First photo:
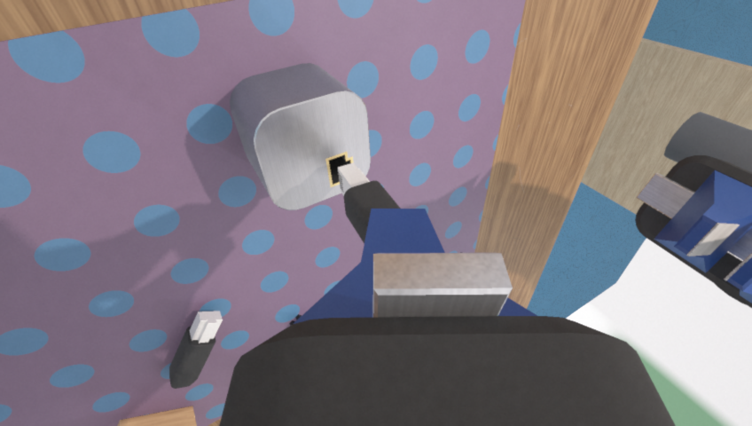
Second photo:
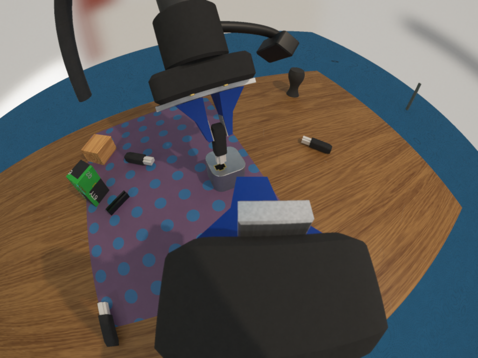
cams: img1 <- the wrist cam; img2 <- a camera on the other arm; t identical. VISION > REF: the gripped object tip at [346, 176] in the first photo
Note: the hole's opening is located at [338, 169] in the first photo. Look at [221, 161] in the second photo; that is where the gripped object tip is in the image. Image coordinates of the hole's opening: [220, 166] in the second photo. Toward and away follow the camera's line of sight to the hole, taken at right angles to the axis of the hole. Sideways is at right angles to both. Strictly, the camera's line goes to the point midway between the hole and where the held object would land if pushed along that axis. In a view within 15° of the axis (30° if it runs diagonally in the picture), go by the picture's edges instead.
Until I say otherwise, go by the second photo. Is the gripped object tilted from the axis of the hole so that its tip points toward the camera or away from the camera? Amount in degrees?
4° toward
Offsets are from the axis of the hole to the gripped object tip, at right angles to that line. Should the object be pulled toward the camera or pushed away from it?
pulled
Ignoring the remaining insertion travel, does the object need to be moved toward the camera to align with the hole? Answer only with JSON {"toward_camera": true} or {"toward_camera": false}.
{"toward_camera": true}
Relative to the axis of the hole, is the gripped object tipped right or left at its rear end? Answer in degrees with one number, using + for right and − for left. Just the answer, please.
-2
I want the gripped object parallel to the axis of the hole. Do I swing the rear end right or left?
right
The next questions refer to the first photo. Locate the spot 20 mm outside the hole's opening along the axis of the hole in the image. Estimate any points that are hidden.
[361, 195]
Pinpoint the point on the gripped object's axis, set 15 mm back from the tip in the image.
[362, 198]
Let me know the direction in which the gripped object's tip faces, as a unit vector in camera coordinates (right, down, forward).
[-0.44, -0.60, 0.67]
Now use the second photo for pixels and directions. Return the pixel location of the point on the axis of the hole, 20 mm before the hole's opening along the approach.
[219, 155]
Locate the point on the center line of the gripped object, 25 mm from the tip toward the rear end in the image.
[219, 145]
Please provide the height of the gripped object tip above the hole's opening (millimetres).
9
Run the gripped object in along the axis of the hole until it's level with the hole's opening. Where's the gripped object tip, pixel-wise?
[221, 165]
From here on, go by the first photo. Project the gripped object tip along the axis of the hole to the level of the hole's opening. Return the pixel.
[337, 166]
